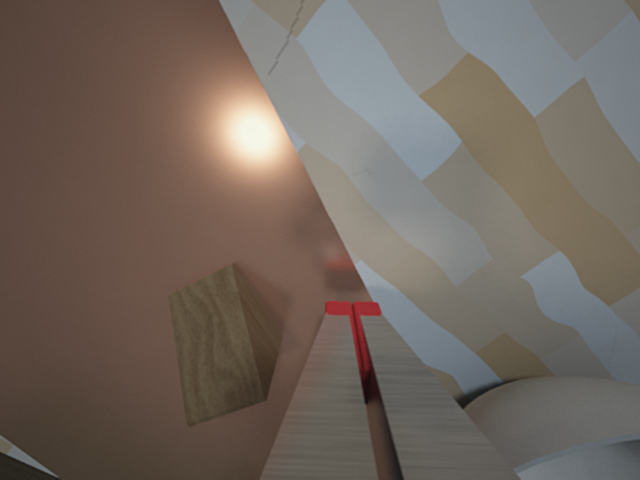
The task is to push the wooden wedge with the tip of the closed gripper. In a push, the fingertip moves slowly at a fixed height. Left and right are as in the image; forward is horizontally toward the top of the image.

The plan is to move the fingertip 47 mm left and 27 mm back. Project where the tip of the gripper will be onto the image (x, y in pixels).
(244, 364)

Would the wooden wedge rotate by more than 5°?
Yes.

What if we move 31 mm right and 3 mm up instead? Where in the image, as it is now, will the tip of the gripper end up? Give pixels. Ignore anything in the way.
(432, 322)

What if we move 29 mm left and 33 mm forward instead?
(275, 237)
